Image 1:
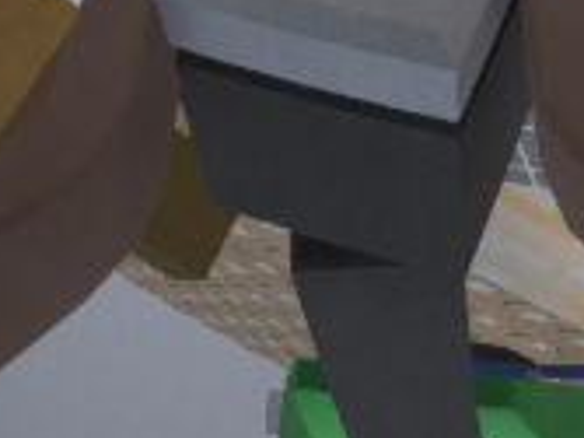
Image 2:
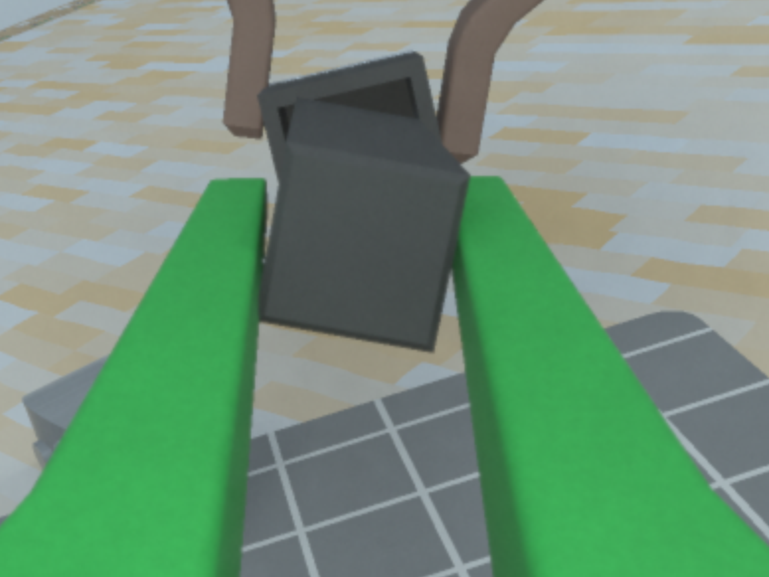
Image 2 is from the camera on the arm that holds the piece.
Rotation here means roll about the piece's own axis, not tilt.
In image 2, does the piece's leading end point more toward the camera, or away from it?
Away
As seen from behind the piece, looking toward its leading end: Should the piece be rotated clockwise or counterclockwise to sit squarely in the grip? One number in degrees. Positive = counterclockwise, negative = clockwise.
11
